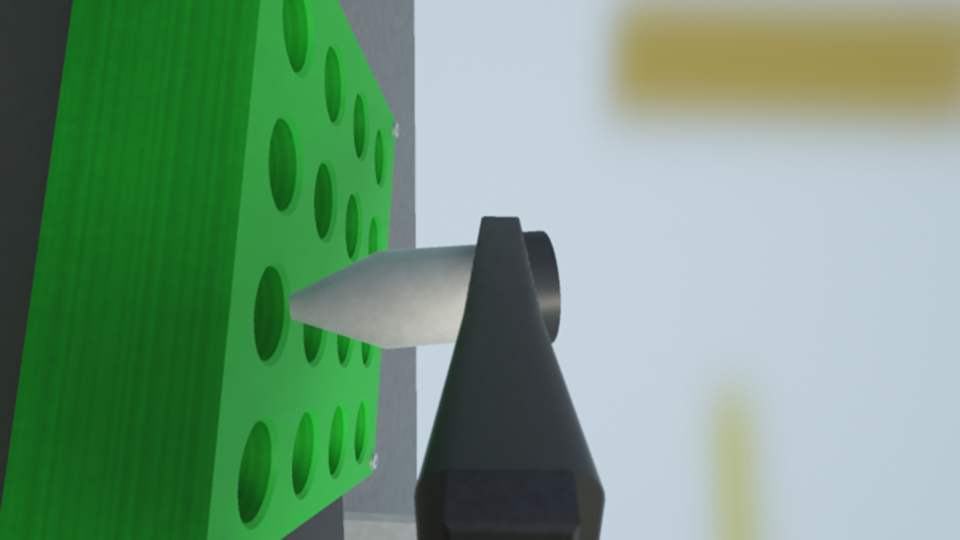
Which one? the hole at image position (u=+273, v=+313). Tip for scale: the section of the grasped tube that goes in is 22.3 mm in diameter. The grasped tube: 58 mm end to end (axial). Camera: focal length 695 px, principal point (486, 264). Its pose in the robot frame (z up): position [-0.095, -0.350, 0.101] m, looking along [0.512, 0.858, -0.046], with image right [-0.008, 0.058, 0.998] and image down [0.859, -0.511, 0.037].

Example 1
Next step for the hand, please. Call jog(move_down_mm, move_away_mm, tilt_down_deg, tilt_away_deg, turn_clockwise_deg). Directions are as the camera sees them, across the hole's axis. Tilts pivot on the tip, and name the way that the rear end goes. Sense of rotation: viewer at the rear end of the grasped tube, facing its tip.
jog(1.8, 14.1, 7, -12, 0)
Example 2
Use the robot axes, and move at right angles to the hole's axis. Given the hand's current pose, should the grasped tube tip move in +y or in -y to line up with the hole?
+y
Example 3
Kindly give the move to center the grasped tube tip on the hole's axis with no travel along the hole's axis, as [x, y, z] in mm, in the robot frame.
[9.6, 10.5, 0.0]
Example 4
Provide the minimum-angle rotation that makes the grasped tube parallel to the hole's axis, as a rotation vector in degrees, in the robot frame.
[13, -1, 0]
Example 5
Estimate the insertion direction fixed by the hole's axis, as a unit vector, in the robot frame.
[0.00, 0.00, -1.00]
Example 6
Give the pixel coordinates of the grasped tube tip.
(290, 306)
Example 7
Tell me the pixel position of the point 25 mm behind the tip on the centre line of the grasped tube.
(404, 297)
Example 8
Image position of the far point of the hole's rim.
(289, 313)
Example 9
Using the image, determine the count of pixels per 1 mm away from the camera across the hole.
1.4
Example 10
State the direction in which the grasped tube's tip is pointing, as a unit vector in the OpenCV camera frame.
[-0.98, 0.07, -0.16]
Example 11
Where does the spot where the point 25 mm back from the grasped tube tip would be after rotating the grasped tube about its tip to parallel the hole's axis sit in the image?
(402, 311)
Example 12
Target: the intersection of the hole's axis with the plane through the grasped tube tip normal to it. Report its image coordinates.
(309, 314)
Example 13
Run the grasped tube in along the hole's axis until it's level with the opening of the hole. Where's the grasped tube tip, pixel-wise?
(252, 305)
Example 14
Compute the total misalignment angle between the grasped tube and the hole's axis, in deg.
13
